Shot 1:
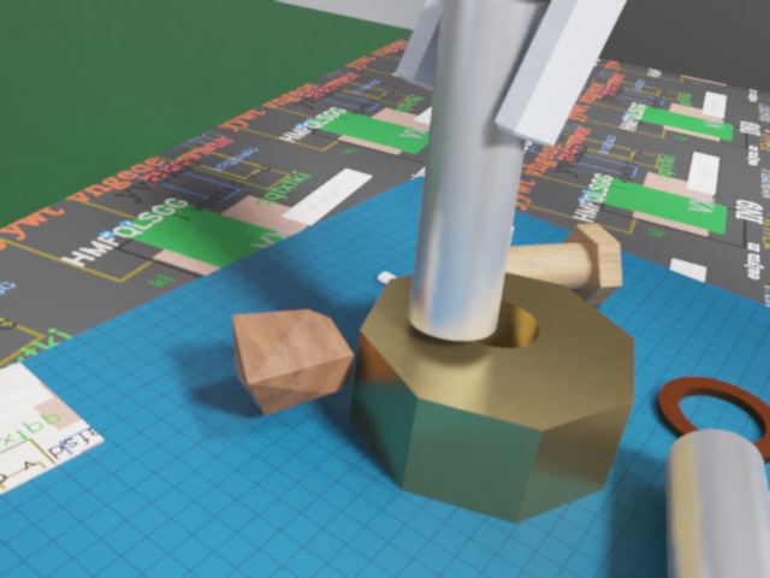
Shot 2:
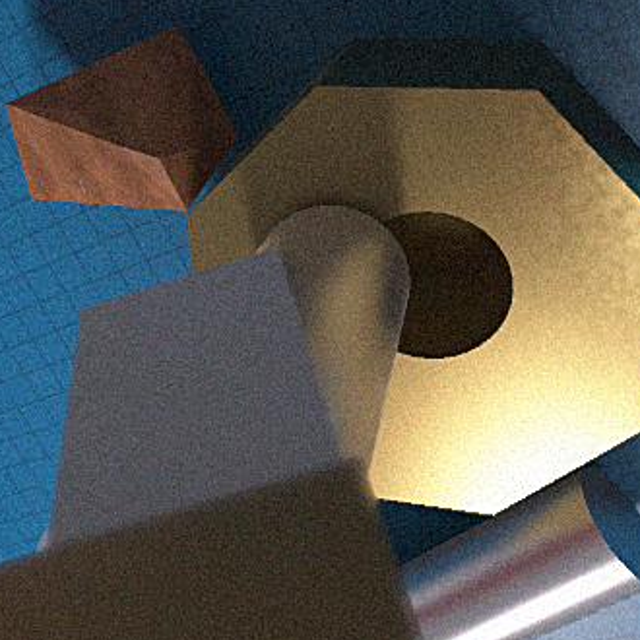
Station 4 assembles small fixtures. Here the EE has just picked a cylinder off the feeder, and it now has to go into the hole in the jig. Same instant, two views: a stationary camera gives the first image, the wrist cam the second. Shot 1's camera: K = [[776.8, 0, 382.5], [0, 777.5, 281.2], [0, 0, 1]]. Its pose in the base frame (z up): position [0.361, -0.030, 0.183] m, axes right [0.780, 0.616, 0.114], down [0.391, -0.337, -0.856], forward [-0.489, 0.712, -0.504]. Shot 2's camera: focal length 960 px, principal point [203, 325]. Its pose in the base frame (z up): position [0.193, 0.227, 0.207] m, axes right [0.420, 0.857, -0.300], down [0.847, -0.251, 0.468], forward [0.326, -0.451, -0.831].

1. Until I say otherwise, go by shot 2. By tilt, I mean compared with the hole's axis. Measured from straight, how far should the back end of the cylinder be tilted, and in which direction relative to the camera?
8°, away from the camera
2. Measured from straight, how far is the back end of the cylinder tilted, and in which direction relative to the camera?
8°, toward the camera
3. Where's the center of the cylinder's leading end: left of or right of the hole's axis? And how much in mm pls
Left, 17.7 mm
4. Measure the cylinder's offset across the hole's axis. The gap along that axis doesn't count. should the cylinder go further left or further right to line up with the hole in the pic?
further right
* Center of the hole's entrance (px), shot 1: [495, 322]
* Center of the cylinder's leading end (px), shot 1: [452, 320]
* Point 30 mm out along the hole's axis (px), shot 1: [512, 246]
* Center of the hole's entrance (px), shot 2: [427, 288]
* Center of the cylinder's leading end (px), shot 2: [331, 281]
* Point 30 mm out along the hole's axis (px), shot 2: [408, 367]
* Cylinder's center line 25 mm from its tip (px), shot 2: [309, 327]
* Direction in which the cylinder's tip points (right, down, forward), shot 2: [0.27, -0.36, 0.90]
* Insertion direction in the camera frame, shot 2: [0.30, -0.47, 0.83]
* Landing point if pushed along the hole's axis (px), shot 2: [334, 272]
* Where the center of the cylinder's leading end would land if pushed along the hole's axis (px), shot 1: [450, 329]
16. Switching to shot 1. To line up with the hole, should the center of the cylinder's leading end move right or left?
Right
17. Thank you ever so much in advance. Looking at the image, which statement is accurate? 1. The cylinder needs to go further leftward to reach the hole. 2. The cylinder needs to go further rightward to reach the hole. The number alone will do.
2
